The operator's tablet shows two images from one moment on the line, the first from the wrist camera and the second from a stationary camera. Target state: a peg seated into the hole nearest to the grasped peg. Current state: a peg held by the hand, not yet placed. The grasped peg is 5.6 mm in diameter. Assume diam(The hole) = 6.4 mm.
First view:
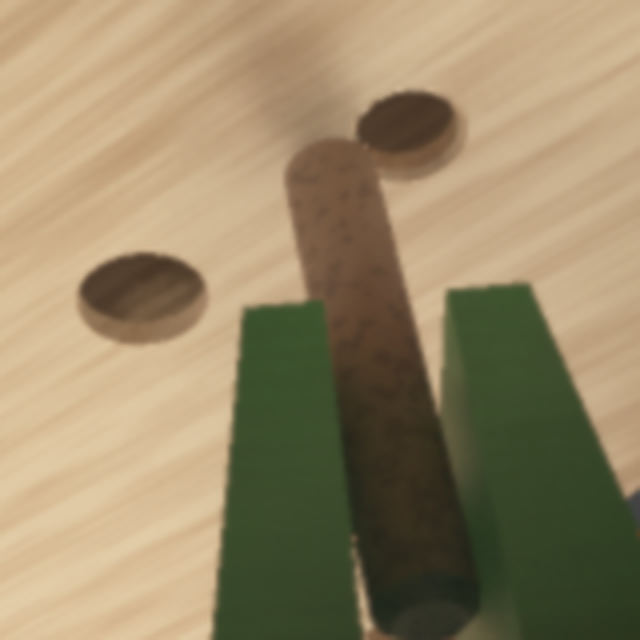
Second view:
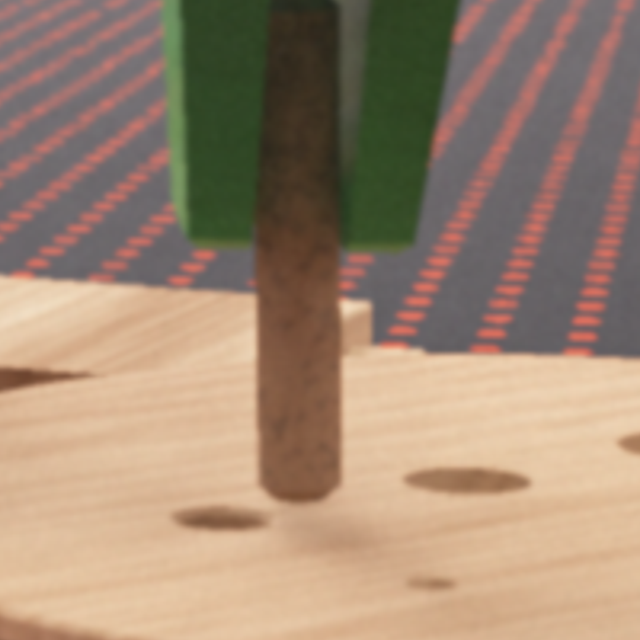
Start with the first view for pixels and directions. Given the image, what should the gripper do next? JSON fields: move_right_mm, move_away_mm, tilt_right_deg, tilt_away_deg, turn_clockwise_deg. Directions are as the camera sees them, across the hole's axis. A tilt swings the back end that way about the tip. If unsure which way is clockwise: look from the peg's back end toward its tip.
{"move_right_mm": 5.0, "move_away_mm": 0.5, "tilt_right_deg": -2, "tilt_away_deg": 1, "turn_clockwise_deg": 0}

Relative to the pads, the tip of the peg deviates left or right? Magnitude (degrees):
4° left
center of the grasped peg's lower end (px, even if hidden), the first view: (327, 164)
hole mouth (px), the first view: (407, 136)
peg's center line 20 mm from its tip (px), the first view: (382, 408)
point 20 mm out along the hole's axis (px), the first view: (459, 383)
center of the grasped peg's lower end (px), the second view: (299, 496)
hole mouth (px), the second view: (223, 518)
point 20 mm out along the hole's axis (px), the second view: (230, 225)
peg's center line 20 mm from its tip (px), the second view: (297, 203)
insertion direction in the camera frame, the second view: [0.02, 0.97, 0.25]
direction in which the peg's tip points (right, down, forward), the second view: [0.06, 0.96, 0.27]
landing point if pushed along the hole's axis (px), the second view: (299, 518)
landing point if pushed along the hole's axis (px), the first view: (325, 147)

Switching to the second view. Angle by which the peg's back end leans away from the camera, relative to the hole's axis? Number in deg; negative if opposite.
-2

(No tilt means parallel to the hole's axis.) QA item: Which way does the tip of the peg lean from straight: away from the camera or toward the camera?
The tip leans 2° away from the camera.
